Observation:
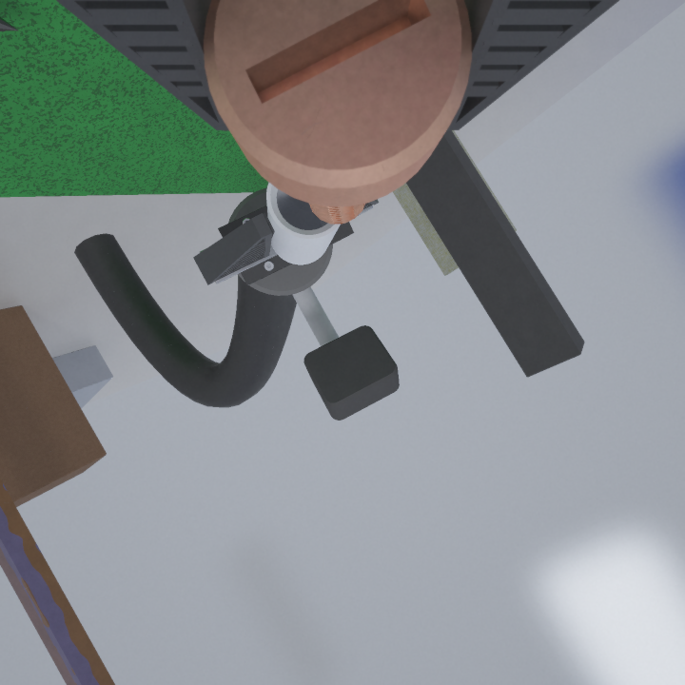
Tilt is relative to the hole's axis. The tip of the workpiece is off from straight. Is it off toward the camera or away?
away
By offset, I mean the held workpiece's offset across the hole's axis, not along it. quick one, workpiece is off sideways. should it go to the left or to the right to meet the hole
to the left
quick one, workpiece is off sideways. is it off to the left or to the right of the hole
to the right
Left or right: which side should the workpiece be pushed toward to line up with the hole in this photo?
left
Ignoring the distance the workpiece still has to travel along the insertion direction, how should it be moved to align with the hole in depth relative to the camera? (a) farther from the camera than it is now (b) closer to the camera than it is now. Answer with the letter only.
b
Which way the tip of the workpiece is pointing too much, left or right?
It points too much to the right.
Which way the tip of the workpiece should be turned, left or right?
It should be turned to the left.
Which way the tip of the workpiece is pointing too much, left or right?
It points too much to the right.
